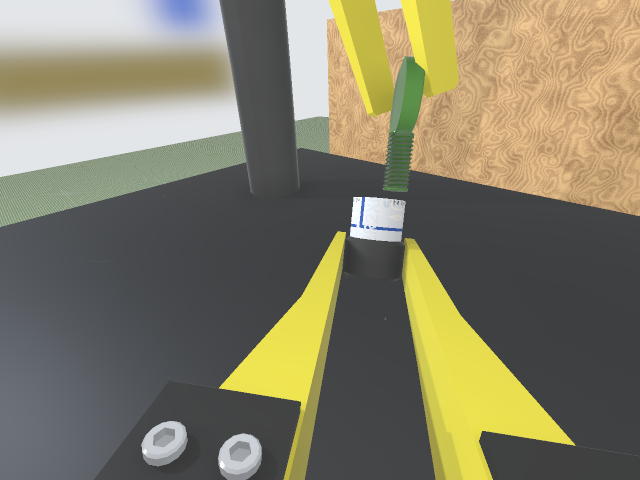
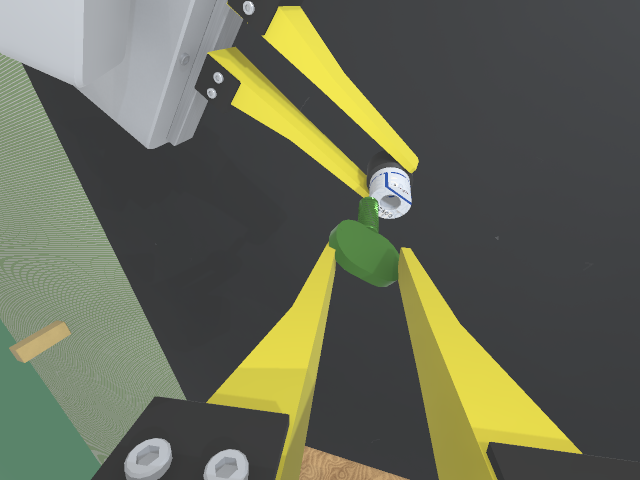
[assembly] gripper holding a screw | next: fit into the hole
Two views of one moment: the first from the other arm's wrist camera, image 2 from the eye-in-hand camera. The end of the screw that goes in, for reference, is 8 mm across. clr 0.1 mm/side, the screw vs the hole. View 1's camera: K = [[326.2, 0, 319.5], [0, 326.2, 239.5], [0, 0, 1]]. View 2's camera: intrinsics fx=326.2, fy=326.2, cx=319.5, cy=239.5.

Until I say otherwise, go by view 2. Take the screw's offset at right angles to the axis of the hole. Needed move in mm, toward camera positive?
-2 mm
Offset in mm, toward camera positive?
2 mm
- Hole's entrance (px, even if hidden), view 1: [379, 199]
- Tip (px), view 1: [395, 190]
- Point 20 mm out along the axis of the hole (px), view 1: [385, 138]
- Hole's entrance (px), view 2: [390, 203]
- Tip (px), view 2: [368, 203]
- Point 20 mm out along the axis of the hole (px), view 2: [390, 238]
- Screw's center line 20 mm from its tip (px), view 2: [367, 239]
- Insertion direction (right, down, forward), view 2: [0.13, -0.72, 0.69]
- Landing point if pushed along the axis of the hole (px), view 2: [369, 199]
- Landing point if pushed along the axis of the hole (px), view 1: [394, 199]
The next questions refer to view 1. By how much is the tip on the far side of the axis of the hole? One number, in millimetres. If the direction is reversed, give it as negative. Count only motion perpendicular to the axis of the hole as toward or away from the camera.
-7
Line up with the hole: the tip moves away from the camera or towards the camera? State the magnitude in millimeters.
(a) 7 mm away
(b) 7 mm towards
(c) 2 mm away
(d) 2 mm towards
a
